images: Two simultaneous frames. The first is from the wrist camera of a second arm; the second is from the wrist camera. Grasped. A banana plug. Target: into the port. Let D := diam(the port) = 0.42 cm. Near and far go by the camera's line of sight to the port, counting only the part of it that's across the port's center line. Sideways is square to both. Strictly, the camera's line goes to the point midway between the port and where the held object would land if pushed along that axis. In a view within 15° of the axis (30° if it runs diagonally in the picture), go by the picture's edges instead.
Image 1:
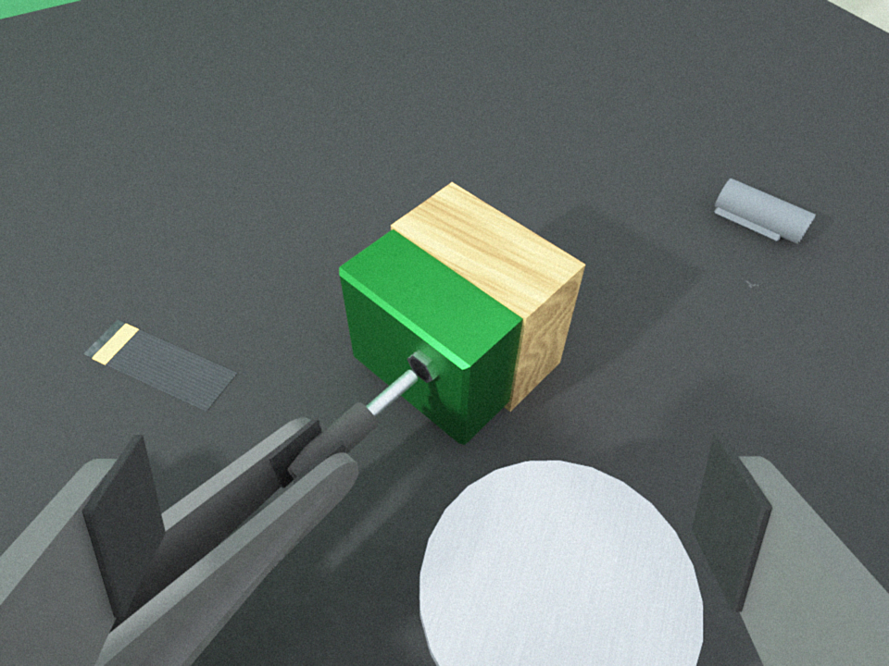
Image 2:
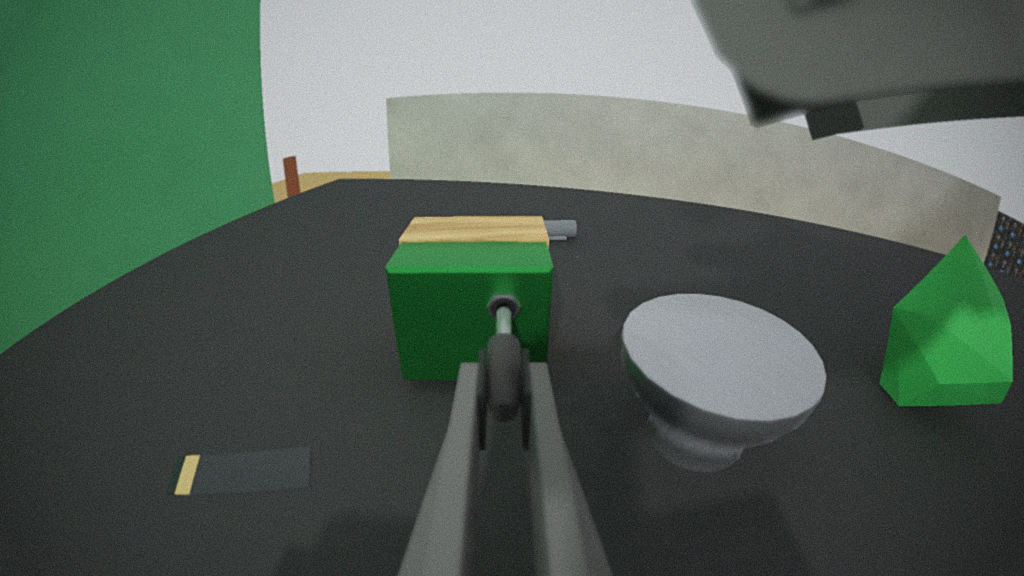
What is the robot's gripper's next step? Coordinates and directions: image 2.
It's lined up and straight, so slide it straight in.
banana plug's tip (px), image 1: (414, 374)
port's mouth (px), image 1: (419, 369)
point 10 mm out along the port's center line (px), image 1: (394, 391)
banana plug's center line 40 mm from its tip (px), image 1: (303, 469)
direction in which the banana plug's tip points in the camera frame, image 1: [0.68, -0.58, 0.45]
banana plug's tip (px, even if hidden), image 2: (503, 312)
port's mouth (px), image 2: (503, 308)
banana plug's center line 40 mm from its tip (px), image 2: (503, 403)
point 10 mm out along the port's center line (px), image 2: (503, 325)
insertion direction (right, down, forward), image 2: [-0.02, -0.45, 0.89]
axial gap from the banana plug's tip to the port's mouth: 2.3 mm
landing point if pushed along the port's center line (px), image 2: (503, 308)
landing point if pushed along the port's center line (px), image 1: (419, 369)
